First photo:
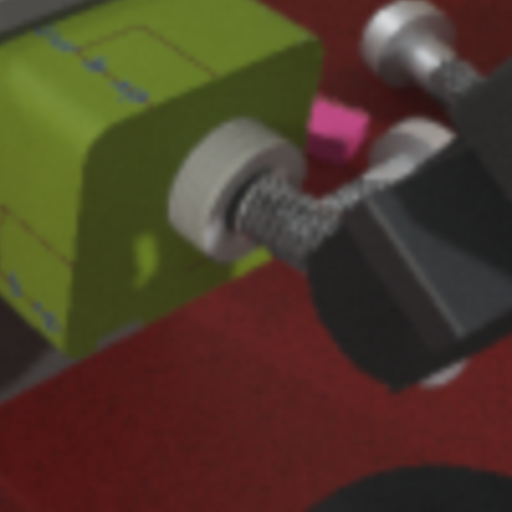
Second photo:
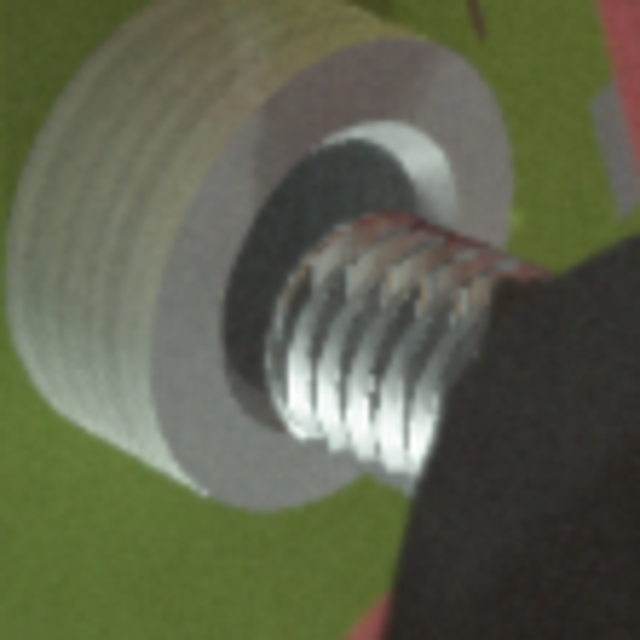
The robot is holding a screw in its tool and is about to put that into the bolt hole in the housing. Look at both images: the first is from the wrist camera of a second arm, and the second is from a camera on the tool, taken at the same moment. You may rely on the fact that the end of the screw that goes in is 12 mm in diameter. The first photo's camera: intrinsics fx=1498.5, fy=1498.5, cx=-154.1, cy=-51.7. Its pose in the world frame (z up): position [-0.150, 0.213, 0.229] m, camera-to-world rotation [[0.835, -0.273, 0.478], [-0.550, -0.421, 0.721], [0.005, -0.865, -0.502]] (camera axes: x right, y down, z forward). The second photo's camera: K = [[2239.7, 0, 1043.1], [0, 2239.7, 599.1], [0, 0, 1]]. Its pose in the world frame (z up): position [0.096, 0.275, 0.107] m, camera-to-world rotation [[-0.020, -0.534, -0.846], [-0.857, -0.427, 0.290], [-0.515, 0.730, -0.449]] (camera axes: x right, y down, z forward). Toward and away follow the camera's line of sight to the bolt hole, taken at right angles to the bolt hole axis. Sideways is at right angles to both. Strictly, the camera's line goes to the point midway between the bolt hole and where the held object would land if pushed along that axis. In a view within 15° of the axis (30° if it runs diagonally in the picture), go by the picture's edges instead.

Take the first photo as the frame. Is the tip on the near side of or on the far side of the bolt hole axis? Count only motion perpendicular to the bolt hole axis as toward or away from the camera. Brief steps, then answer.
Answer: The first photo: tip at [256, 205], bolt hole at [255, 203]
The second photo: tip at [360, 330], bolt hole at [346, 280]
Let g be the gap along the axis, d the offset away from the first photo's camera, and s the offset downward in the first photo
s ≈ 0.2 mm
In the first photo it looks 0.3 mm out along the axis: 0.88 g + 0.47 d = 0.3
In the second photo it looks 1.8 mm across the axis (down is positive): -0.95 d - 0.31 s = 1.8
Solving: g = 1.4 mm, d = -2.0 mm
=> near side
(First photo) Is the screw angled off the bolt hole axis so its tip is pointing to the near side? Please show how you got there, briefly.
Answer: If it were straight, the screw would be seen about 62° from end-on
It's seen about 67° from end-on
Its rear end leans 67 - 62 = 5° to the far side, so its tip points to the near side
=> yes
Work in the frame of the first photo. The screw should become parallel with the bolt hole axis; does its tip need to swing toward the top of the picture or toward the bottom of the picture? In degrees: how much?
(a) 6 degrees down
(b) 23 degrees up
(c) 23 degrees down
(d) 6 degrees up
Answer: d
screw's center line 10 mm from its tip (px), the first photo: [308, 235]
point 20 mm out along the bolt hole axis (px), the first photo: [349, 272]
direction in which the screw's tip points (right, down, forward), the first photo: [-0.66, -0.36, 0.66]
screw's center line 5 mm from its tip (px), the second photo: [438, 364]
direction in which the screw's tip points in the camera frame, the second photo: [-0.84, -0.36, 0.42]
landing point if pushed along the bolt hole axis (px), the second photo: [338, 319]
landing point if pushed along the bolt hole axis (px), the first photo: [250, 201]
